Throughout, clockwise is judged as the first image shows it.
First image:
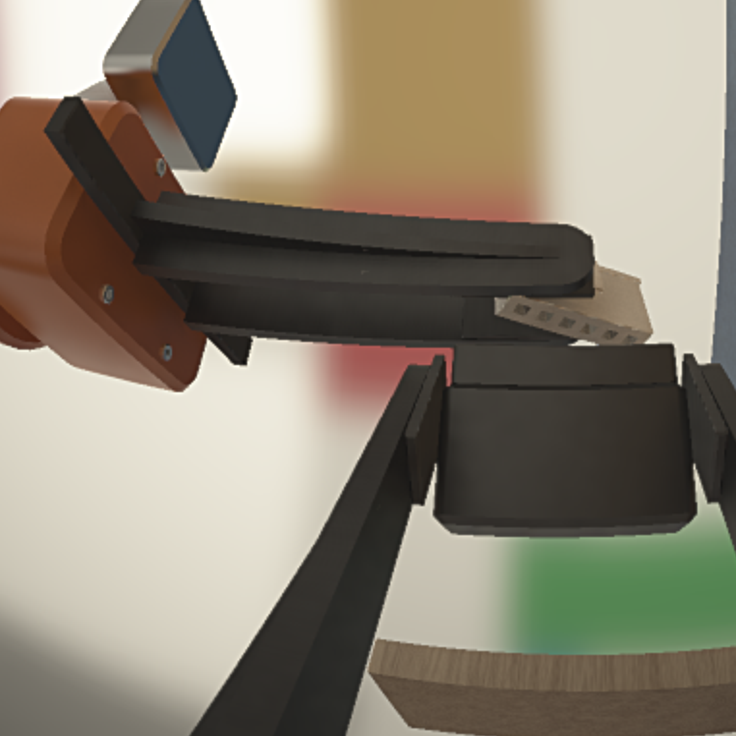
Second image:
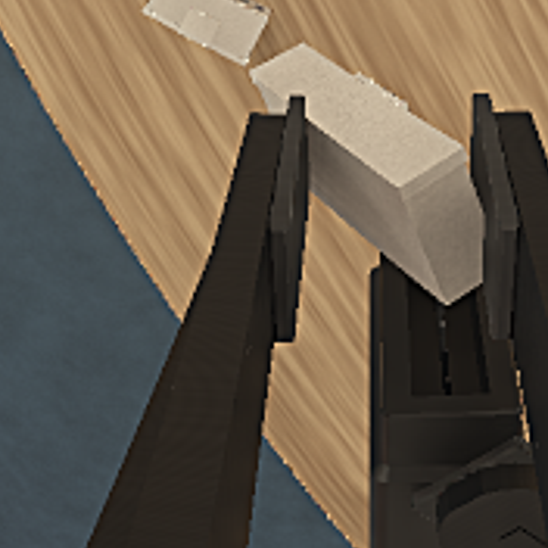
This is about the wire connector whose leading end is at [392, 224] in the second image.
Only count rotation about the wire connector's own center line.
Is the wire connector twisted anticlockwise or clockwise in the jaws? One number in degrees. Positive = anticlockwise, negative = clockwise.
-31

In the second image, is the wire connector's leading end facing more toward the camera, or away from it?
Away

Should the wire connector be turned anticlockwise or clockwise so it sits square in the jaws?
Anticlockwise
